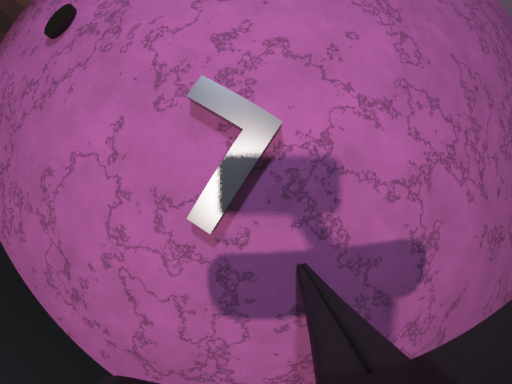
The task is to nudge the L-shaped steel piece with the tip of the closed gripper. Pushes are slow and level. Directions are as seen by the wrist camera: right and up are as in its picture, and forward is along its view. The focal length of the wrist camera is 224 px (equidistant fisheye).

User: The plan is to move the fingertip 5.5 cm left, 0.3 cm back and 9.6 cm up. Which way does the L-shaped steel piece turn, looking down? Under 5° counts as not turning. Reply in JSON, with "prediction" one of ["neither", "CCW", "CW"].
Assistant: {"prediction": "neither"}
